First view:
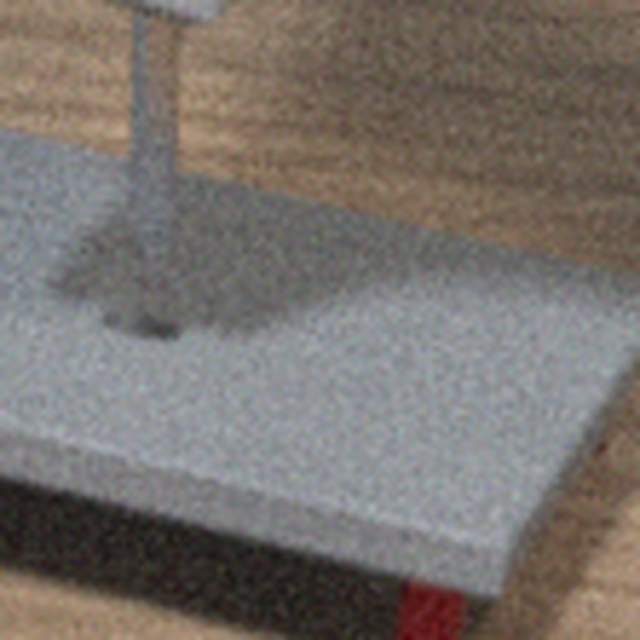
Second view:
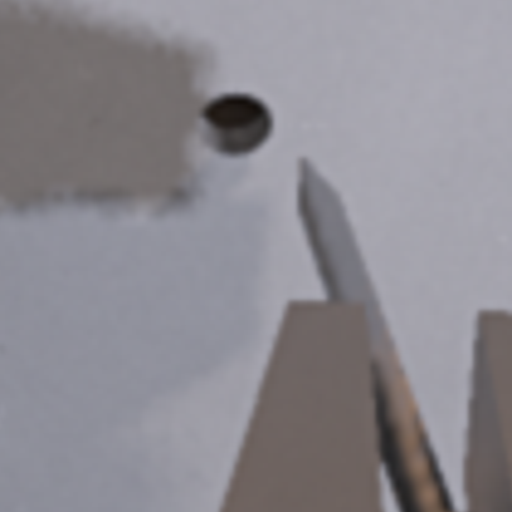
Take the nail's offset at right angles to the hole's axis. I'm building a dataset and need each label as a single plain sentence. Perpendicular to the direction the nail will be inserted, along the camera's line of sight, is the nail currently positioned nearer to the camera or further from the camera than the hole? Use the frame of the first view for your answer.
It is positioned nearer to the camera.

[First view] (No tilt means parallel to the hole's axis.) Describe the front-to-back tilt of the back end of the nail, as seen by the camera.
Leaning toward the camera

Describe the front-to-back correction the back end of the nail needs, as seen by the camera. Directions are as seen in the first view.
Leaning away from the camera

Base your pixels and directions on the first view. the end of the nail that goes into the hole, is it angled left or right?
right
